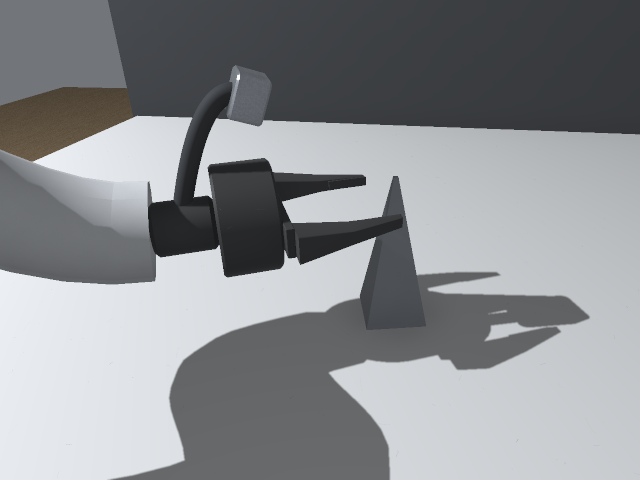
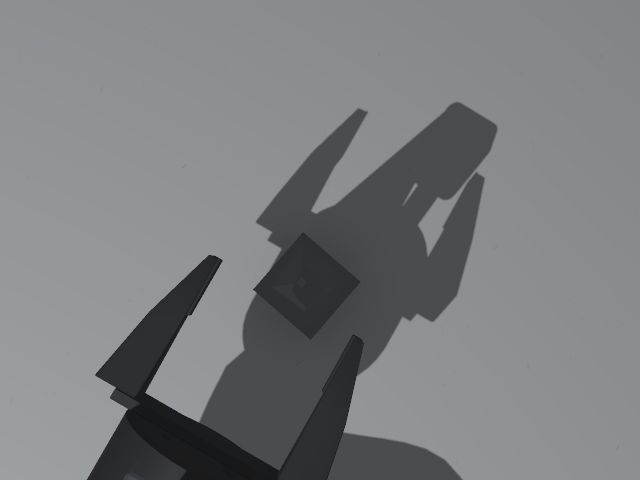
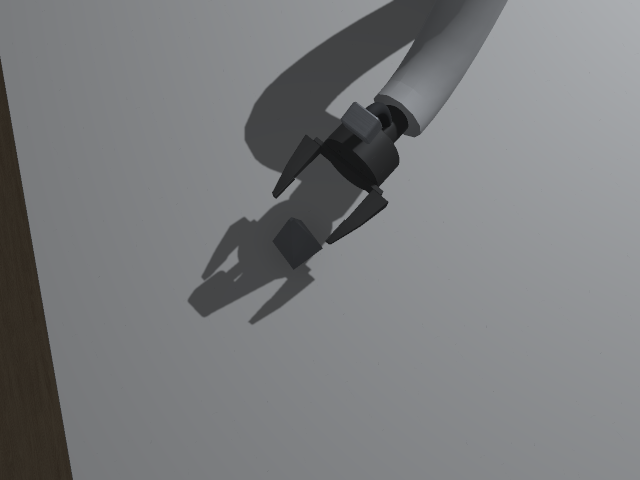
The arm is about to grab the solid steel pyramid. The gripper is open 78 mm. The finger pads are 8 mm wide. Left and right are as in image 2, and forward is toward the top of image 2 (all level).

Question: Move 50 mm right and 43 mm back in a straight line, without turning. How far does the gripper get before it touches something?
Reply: All the way
